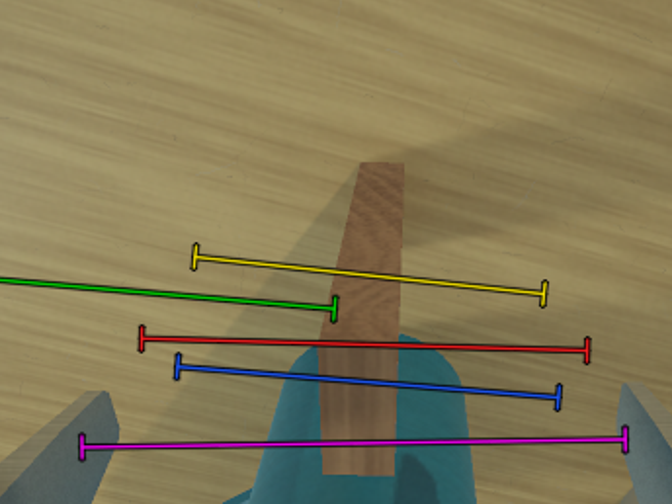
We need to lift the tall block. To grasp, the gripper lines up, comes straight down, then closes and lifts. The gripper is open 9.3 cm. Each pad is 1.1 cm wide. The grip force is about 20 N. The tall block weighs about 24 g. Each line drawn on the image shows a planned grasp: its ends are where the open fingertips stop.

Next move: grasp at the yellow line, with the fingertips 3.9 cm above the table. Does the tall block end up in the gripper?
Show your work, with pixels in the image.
Open fingertips: [195, 256] and [543, 293]
Way in: clear.
The fingers overlap it by 5.6 cm from their tips.
Width at the pads: 1.4 cm
Once gripped, the pads press on it head-on.
Weight: about 24 g
Center of mass: [373, 281], 0.3 cm horizontally from the middle of where it's gripped
The pads can hold that.
Answer: Yes.
